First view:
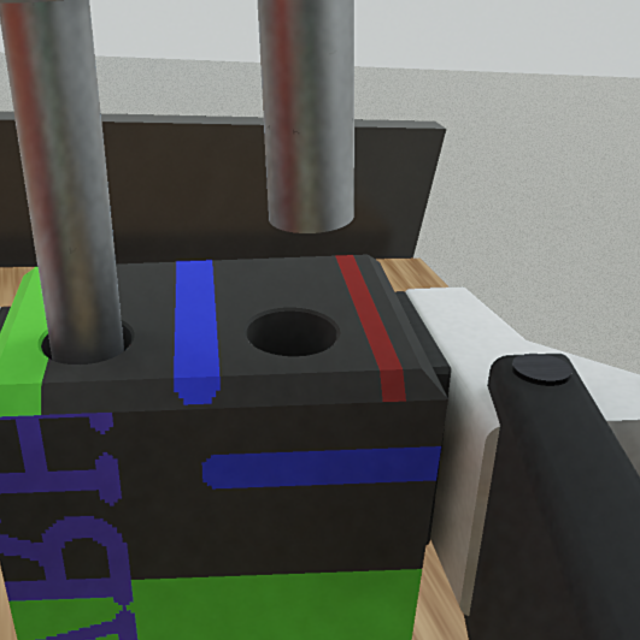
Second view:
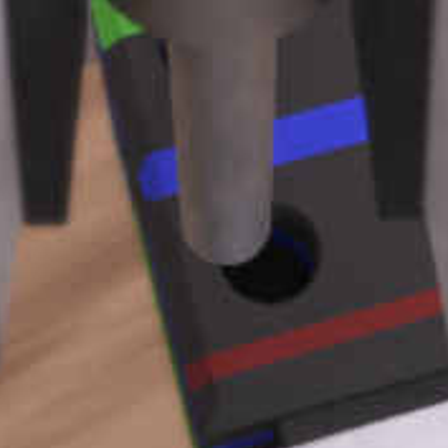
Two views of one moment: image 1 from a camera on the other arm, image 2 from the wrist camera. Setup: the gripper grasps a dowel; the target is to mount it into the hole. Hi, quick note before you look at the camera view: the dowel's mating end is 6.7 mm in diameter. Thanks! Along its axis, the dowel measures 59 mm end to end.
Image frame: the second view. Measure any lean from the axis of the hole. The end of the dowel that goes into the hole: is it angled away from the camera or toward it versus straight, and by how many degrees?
Toward the camera, 3°

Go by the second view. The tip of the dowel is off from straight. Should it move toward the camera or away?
away

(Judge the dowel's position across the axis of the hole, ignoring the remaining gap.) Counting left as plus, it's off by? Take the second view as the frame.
3 mm

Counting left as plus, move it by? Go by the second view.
-3 mm

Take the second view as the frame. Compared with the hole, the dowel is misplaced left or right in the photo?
Left

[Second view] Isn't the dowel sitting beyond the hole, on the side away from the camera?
No

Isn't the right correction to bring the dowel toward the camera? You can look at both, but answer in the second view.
No

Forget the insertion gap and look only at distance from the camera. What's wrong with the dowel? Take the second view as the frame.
Too close to the camera.
